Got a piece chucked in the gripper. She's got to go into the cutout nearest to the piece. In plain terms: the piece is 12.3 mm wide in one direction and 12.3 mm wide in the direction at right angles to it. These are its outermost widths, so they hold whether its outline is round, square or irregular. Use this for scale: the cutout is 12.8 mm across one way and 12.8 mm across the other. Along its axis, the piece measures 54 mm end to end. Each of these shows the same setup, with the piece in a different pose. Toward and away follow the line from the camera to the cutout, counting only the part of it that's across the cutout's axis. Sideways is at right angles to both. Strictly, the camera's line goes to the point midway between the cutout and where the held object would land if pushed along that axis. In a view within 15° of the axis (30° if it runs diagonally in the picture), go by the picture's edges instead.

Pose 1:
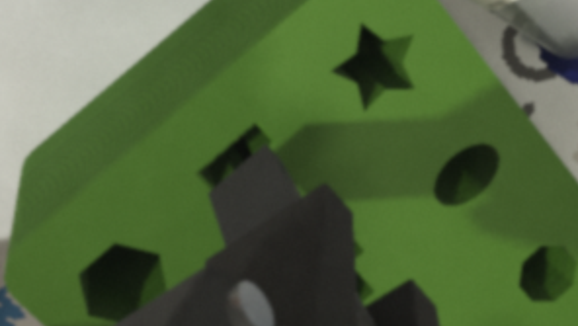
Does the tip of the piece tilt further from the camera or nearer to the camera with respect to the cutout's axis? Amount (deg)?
0.0°
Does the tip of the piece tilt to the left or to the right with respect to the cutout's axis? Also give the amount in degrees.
0.0°

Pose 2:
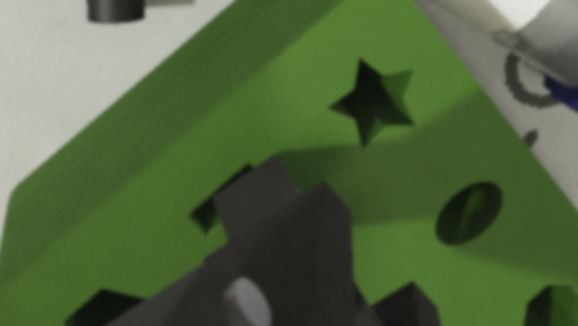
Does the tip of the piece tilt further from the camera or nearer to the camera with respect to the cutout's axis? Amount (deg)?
2.1° further

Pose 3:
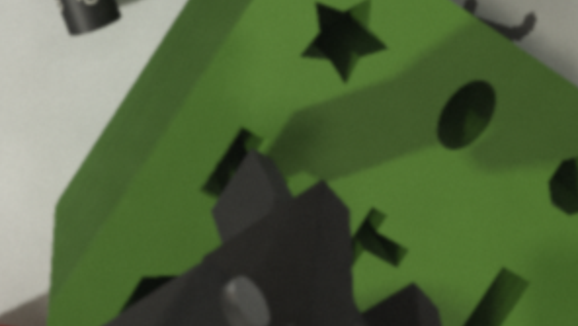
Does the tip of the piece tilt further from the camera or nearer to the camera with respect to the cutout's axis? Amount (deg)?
0.1° nearer
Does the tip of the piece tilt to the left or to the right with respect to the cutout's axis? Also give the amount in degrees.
0.1° left

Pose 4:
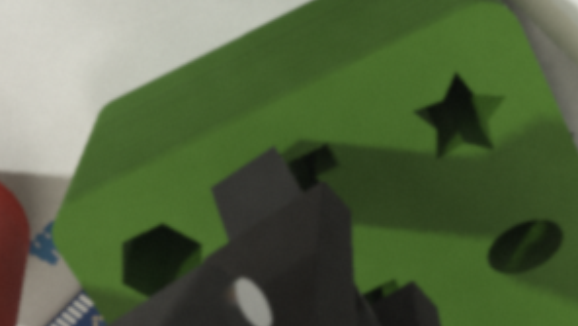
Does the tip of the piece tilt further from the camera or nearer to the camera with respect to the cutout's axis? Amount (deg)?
3.5° further
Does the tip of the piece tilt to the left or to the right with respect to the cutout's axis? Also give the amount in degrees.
10.1° left

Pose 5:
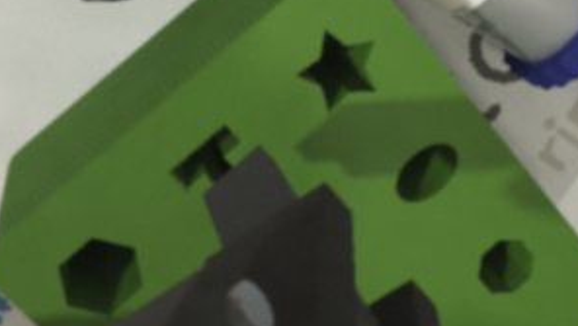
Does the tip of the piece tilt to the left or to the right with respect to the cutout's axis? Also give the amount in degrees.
1.6° left

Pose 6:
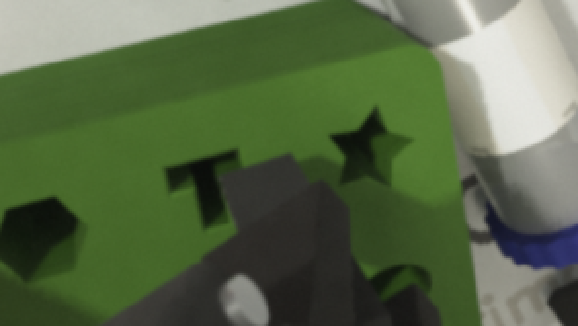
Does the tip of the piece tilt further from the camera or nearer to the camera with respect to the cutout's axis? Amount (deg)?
0.0°
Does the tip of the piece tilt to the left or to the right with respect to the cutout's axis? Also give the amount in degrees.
0.0°

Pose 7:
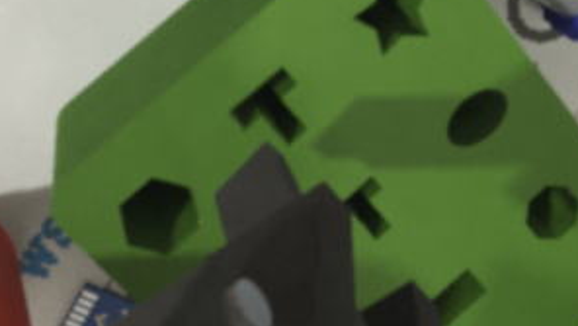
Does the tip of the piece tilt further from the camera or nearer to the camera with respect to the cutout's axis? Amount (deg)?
0.4° nearer
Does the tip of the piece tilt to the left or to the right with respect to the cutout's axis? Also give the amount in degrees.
2.2° right

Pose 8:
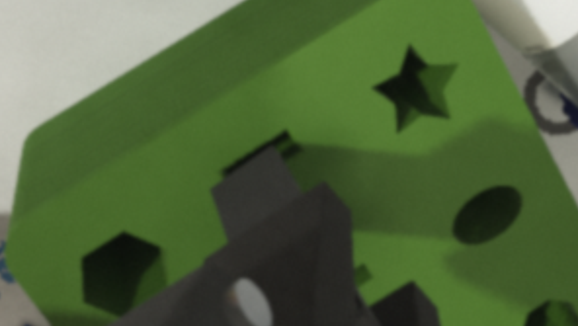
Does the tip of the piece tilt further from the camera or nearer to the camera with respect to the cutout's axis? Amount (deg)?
0.0°
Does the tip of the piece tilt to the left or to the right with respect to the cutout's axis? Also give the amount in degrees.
0.0°
